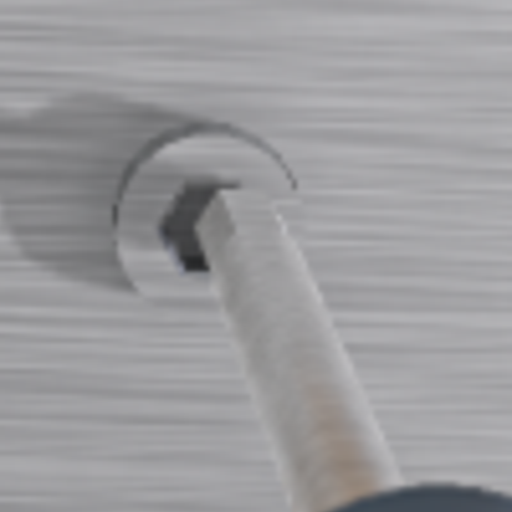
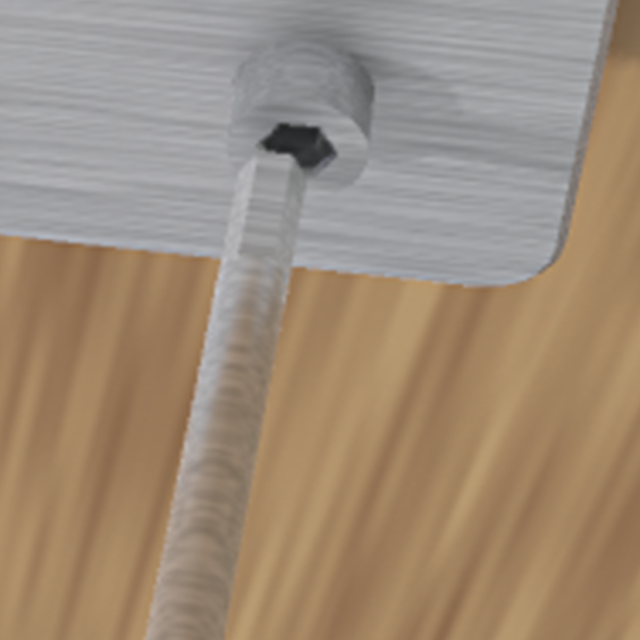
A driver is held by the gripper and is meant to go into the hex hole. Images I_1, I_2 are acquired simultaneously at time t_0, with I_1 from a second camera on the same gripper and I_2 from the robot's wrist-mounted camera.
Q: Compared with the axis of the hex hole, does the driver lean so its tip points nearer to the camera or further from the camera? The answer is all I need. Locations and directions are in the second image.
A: Further
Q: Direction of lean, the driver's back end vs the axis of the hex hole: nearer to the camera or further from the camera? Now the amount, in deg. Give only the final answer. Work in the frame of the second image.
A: 4° nearer
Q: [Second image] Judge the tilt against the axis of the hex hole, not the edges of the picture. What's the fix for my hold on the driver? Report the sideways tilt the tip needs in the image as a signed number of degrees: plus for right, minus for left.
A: -3°
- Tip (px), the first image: (239, 226)
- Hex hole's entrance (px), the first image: (210, 230)
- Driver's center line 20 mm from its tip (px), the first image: (279, 326)
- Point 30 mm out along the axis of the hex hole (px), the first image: (235, 329)
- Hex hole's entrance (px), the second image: (297, 150)
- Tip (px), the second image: (273, 172)
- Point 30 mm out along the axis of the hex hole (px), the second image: (255, 528)
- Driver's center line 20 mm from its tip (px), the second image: (230, 398)
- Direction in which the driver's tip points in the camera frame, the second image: [0.21, -0.71, 0.67]
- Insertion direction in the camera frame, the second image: [0.16, -0.77, 0.62]
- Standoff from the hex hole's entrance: 1.7 mm
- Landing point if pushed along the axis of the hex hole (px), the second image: (276, 152)
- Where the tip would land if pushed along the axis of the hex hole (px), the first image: (238, 222)
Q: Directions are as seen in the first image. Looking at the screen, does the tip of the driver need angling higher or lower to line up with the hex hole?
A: Lower
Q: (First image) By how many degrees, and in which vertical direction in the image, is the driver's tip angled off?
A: 5° up
